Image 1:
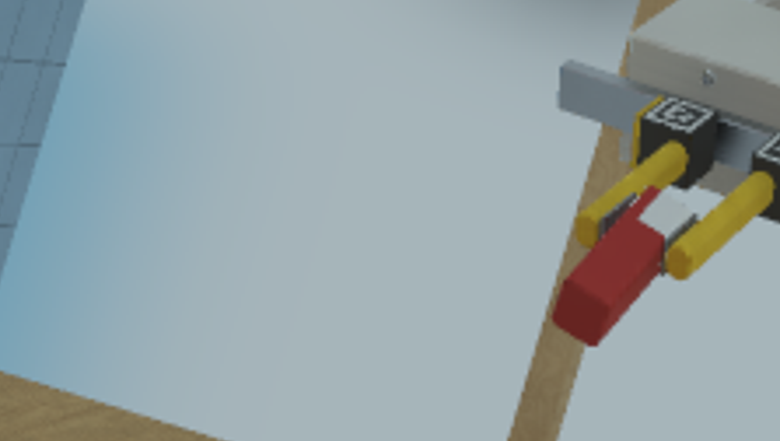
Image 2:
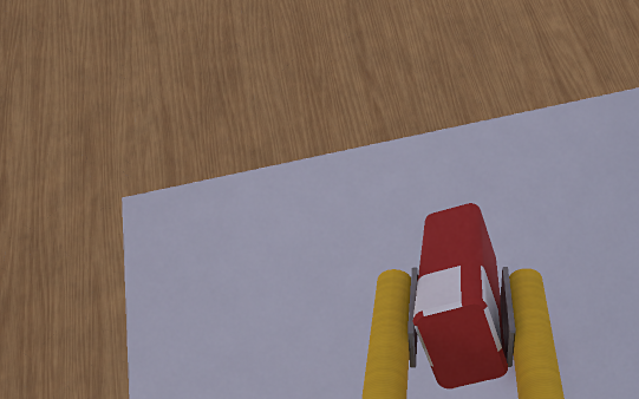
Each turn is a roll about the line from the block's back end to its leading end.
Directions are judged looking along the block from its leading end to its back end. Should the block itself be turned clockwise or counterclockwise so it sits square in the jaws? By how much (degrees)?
17° counterclockwise

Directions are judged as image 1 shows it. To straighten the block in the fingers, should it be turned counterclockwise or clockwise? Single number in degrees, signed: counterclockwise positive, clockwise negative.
+17

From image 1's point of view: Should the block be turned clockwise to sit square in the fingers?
No
